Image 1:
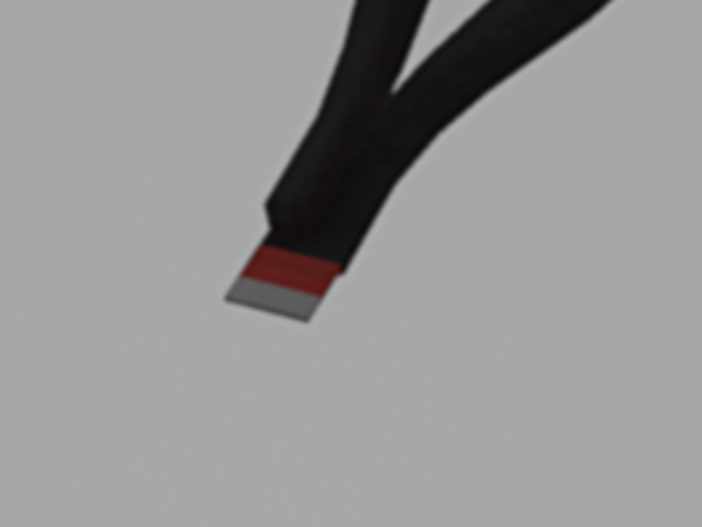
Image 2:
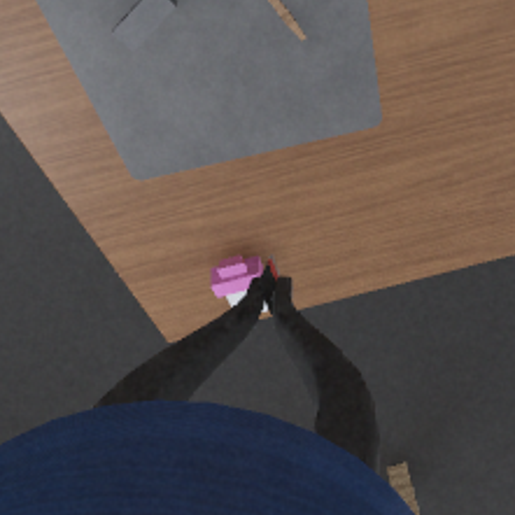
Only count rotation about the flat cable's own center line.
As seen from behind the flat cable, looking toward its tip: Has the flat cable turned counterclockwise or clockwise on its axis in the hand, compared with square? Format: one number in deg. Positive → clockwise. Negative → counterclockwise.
-18.2
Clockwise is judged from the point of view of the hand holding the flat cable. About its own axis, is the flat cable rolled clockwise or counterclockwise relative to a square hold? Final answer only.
Counterclockwise
